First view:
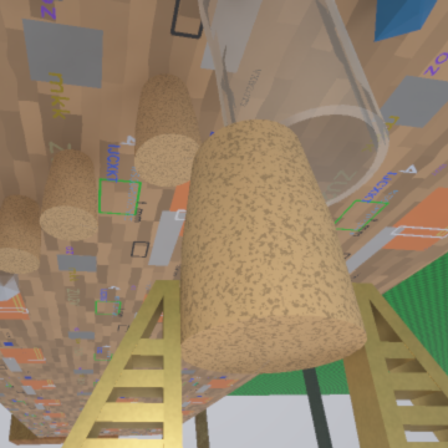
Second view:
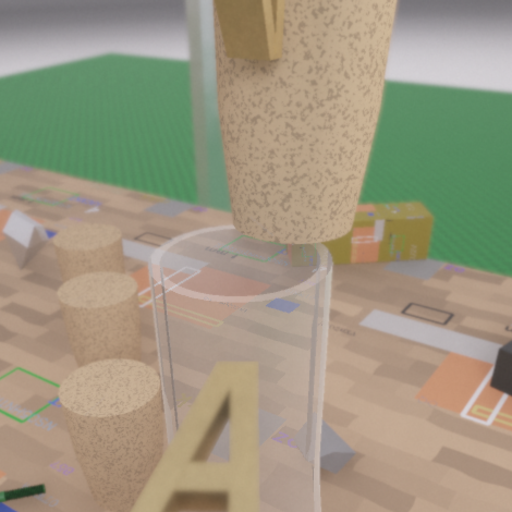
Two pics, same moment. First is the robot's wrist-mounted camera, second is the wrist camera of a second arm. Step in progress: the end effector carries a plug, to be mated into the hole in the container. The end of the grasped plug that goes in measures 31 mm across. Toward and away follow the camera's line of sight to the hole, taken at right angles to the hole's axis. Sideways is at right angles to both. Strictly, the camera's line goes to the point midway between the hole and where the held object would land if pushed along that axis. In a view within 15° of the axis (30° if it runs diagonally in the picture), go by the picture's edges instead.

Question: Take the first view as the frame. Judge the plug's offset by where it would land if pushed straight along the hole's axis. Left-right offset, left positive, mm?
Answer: 13.3 mm

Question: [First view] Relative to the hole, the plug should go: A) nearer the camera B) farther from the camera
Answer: B

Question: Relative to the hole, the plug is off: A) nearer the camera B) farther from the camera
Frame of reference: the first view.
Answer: A

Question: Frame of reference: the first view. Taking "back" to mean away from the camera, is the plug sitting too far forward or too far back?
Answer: too far forward

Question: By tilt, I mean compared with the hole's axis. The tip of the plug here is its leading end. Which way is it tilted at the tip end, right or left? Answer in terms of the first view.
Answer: right

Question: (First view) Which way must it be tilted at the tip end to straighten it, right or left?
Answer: left
